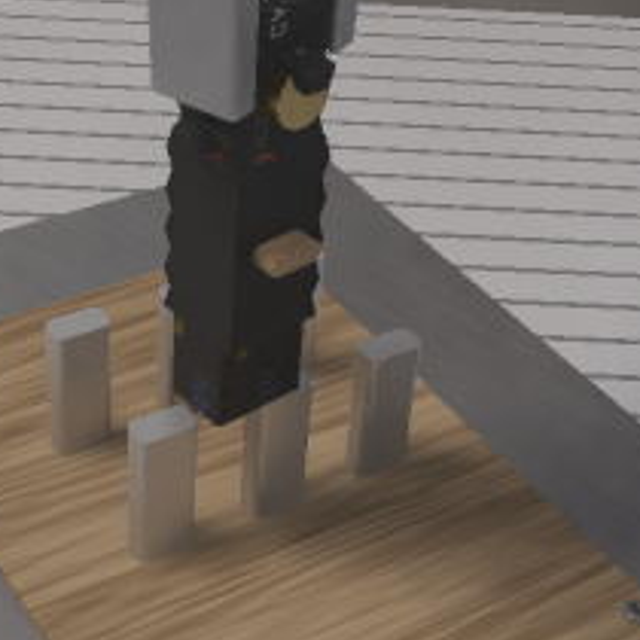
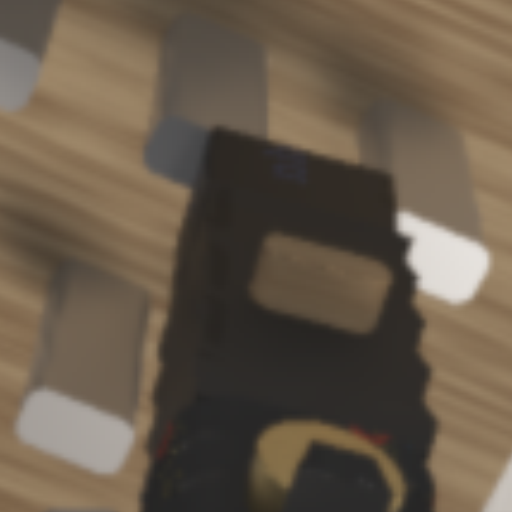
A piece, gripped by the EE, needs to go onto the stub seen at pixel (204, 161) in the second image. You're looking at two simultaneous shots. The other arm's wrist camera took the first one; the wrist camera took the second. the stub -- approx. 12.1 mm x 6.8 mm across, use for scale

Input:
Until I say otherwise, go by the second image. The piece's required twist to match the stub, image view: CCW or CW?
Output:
CW
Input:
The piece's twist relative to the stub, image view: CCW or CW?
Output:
CCW
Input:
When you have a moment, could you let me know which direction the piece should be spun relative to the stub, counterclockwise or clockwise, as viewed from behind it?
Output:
Clockwise
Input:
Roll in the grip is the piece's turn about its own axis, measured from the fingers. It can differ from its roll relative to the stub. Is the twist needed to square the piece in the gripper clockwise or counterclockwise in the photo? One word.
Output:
counterclockwise
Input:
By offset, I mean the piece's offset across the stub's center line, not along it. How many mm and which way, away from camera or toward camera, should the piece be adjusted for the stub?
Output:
4 mm toward the camera.
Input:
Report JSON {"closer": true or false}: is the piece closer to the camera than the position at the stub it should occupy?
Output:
{"closer": false}
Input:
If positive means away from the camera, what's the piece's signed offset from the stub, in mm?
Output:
+4 mm
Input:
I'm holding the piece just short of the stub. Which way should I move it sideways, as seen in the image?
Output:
Left.
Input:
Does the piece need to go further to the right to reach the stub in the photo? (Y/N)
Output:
N
